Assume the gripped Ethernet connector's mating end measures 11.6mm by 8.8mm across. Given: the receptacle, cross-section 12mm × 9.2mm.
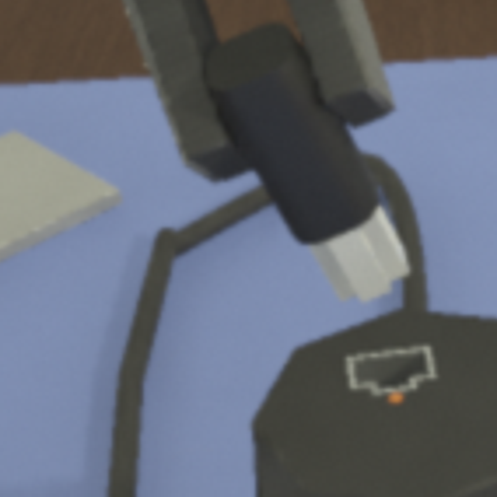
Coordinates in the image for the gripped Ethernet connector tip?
(372, 275)
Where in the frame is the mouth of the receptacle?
(390, 367)
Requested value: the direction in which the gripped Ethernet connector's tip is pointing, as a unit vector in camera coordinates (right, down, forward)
[0.35, 0.73, 0.58]
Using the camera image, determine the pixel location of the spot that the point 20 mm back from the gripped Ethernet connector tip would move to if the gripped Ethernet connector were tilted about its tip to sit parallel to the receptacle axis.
(361, 165)
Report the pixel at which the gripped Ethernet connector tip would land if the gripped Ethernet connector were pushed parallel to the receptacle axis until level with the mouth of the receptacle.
(381, 361)
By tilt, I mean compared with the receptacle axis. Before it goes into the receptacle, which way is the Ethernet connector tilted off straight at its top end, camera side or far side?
Camera side
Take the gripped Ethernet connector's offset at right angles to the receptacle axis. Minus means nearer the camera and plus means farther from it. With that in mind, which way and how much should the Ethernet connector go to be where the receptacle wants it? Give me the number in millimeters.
-2 mm
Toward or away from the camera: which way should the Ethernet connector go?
Toward the camera
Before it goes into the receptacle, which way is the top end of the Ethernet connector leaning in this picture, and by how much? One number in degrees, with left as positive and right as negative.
18°
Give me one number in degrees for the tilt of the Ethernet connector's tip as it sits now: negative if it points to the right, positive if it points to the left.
-18°
